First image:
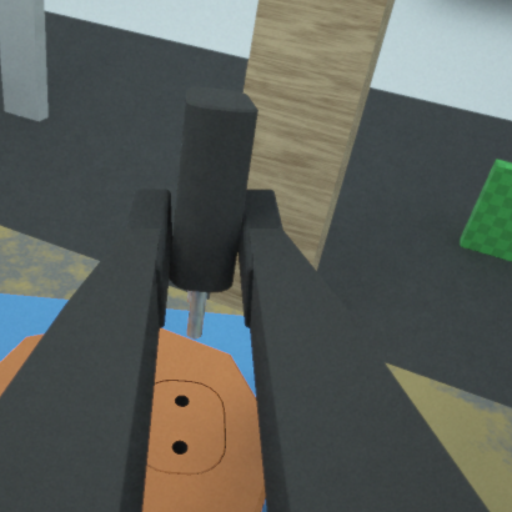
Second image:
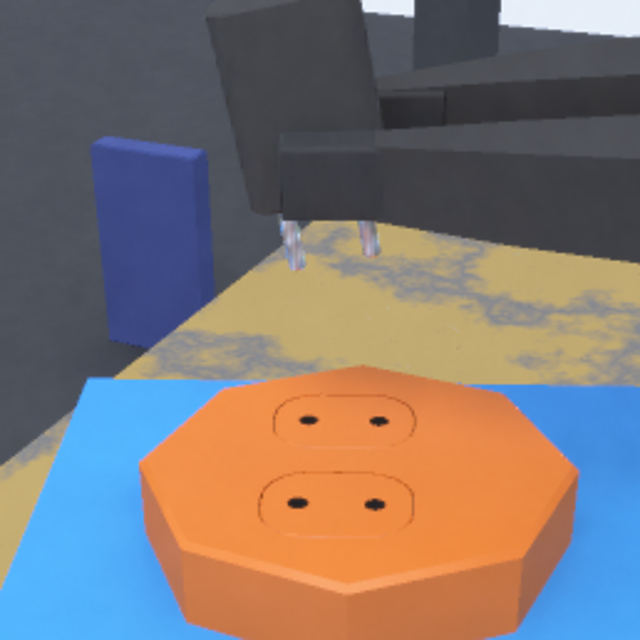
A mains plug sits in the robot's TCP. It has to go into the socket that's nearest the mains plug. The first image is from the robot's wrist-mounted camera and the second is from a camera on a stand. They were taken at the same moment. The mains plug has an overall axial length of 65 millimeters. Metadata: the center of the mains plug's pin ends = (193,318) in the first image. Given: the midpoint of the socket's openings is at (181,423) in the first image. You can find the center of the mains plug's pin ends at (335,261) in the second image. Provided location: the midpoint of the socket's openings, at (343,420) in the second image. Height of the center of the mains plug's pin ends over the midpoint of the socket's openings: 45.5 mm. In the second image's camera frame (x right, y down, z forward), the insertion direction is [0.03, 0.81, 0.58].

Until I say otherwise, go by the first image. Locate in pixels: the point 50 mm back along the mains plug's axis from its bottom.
(213,154)
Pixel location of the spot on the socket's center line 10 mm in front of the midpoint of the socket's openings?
(183,403)
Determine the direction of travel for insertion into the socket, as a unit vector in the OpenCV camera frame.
[-0.13, 0.83, 0.54]
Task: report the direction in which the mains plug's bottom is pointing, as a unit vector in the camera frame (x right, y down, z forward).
[-0.12, 0.92, 0.37]
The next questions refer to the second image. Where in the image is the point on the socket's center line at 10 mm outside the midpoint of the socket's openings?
(343,387)
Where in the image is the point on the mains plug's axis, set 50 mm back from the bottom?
(293,60)
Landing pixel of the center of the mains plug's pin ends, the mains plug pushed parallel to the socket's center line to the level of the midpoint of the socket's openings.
(335,421)
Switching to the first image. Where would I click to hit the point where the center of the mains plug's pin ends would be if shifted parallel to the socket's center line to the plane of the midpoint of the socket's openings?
(179,417)
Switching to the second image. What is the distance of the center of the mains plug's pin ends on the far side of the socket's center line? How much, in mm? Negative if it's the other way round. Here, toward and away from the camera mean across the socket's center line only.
-0.6
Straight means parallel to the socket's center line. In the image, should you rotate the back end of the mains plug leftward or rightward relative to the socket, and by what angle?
Rightward, 11°
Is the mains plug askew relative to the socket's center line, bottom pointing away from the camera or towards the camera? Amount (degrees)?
0°
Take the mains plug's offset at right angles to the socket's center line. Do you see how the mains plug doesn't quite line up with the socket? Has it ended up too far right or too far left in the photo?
It's ended up too far left.
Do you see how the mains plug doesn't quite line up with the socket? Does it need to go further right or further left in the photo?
It needs to go further right.
